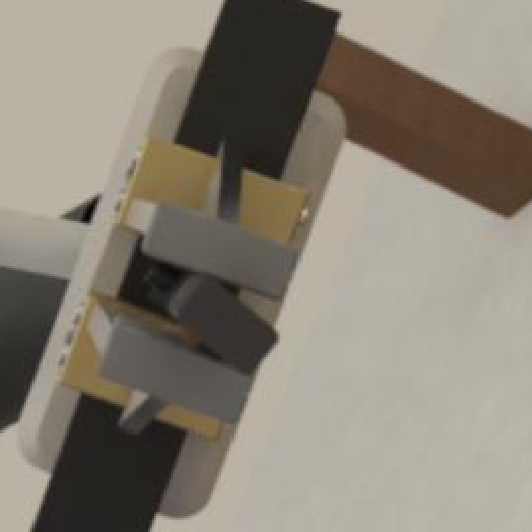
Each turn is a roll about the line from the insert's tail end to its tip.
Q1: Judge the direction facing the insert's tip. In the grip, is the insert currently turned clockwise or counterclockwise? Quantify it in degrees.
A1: Clockwise, 20°

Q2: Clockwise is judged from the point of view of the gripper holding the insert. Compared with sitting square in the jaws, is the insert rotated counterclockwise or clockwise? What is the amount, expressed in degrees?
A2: Counterclockwise, 20°

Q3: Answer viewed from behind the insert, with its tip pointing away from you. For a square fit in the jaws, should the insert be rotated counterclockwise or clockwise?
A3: Clockwise

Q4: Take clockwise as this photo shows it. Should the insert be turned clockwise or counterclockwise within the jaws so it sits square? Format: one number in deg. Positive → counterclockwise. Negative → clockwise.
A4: 20
